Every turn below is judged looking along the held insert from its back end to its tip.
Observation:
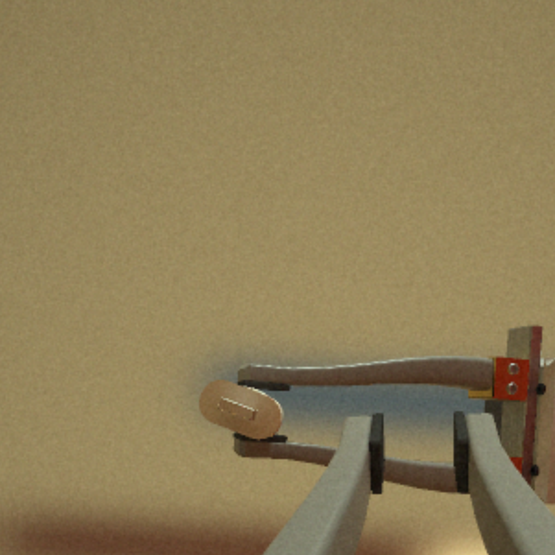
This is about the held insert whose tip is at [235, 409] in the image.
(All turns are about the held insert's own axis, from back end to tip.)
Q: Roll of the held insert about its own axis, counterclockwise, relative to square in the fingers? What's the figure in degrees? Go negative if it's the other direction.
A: 17
